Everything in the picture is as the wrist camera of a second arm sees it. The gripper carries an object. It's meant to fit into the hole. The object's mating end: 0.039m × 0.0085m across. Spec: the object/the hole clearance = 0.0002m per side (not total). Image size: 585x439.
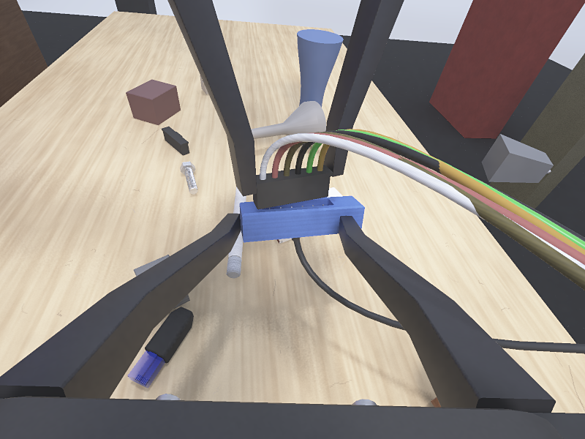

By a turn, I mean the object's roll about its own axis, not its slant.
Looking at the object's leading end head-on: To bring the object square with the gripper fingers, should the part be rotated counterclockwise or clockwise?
Clockwise
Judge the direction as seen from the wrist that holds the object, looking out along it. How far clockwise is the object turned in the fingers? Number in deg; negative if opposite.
5
